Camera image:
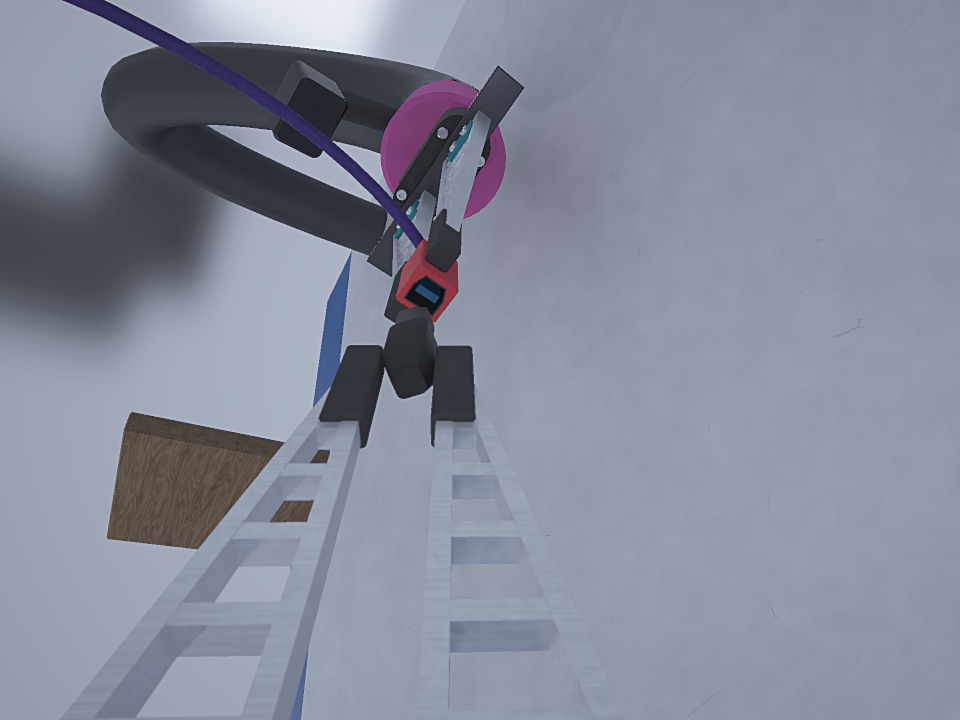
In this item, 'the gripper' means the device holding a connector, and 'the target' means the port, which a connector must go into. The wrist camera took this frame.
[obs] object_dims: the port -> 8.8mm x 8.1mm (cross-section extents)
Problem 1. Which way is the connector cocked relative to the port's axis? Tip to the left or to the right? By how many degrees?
0.8° right
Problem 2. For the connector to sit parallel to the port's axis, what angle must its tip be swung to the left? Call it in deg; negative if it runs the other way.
0.8
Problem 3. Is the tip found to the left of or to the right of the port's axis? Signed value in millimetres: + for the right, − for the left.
-1.7
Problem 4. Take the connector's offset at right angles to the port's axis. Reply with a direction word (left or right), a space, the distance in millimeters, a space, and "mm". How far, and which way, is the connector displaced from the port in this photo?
left 1.7 mm
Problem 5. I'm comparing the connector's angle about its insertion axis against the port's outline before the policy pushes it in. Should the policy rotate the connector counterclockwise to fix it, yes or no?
Yes.
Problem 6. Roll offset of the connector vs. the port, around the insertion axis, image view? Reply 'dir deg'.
cw 35.6
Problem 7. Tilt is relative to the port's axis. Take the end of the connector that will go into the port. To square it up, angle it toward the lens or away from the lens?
Toward the lens
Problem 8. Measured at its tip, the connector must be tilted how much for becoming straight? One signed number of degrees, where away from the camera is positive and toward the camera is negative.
-1.6°
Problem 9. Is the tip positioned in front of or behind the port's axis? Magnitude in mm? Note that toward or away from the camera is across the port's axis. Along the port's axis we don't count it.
3.4 mm behind
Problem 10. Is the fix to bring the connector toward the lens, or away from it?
Toward the lens, 3.4 mm.
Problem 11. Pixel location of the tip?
(417, 320)
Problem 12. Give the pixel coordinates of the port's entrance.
(427, 295)
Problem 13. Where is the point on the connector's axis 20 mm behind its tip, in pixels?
(411, 355)
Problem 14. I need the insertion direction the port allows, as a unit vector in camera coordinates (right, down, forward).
[-0.04, -0.48, 0.88]
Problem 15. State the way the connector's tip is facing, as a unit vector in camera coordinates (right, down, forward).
[-0.03, -0.45, 0.89]
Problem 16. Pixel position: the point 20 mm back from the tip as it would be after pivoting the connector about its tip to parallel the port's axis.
(412, 357)
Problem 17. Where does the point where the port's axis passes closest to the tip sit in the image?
(425, 309)
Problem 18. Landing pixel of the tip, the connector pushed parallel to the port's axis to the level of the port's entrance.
(419, 305)
